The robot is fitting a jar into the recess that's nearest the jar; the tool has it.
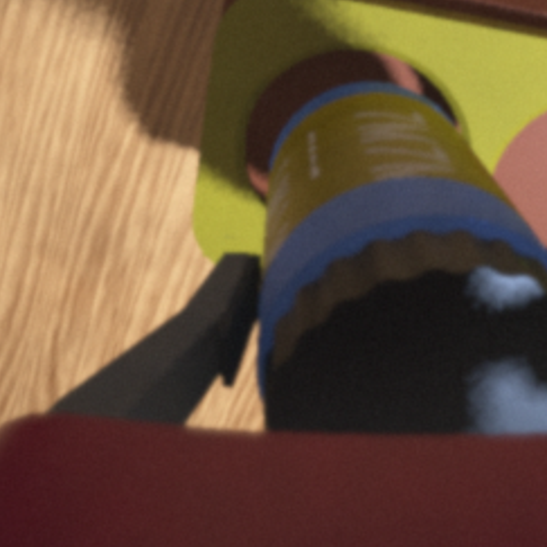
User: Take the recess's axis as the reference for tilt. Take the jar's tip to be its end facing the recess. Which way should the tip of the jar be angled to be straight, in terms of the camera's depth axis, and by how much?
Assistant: Toward the camera, 6°

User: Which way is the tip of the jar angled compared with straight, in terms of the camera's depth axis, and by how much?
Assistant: Away from the camera, 6°

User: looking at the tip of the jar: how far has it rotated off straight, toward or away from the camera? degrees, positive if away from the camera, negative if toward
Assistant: +6°

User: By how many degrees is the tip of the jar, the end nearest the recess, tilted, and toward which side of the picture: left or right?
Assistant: 6° to the left

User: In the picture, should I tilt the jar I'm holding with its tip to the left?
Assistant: No

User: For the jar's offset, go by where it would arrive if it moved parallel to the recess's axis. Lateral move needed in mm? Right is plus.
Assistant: -4 mm
